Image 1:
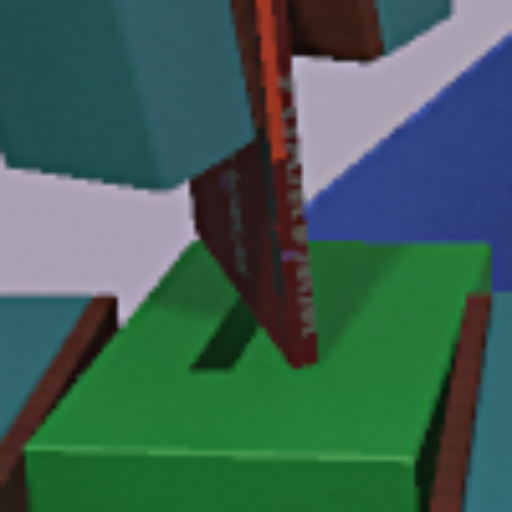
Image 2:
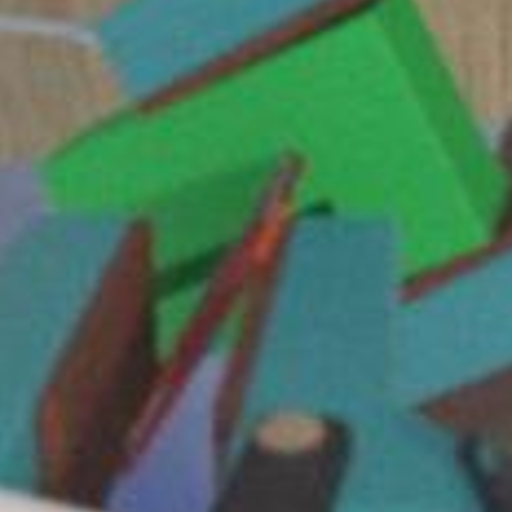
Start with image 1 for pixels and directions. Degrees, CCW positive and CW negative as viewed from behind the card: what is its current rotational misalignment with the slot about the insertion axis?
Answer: 32.0°
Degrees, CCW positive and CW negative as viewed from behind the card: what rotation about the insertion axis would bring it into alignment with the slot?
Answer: -32.0°
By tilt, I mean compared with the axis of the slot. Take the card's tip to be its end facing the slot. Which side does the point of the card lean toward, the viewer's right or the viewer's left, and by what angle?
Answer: The viewer's right, 2.6°
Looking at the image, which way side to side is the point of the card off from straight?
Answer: Right
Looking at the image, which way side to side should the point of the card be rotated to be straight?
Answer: Left
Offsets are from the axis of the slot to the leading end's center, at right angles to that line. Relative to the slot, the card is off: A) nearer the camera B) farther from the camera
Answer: A
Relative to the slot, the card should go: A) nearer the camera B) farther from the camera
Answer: B
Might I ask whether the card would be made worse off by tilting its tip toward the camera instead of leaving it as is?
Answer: No
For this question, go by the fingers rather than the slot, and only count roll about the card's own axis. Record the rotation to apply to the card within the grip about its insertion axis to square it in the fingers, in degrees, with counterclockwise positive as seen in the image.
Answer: +31.7°
